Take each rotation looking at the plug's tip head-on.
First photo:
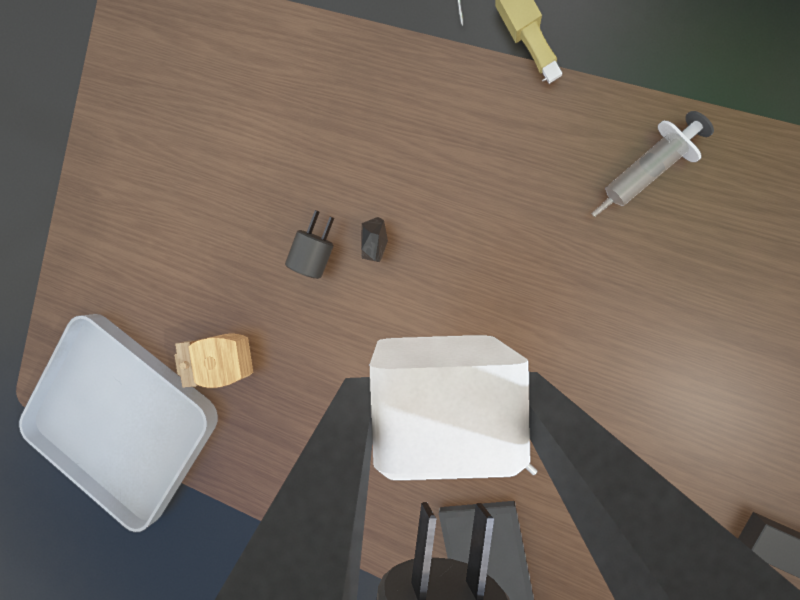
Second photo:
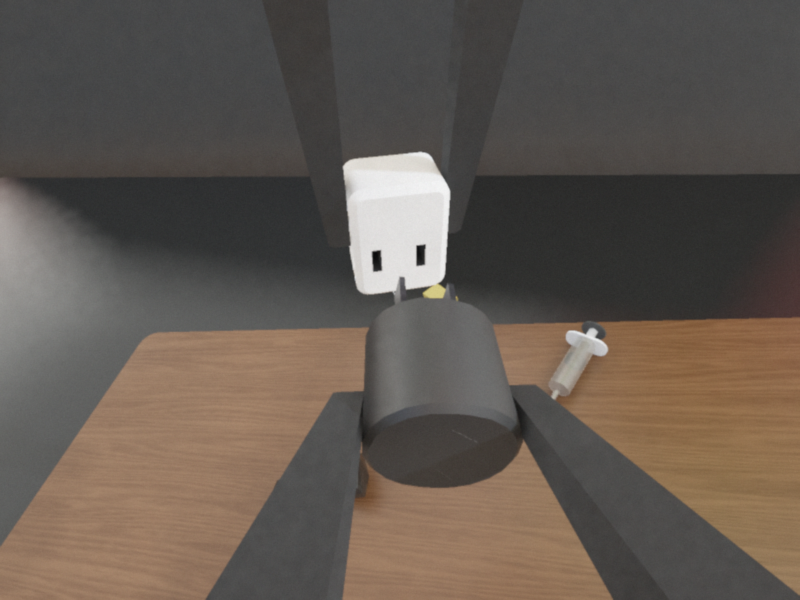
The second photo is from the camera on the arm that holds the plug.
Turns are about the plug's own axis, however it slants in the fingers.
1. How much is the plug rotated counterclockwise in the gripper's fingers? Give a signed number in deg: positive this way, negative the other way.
13
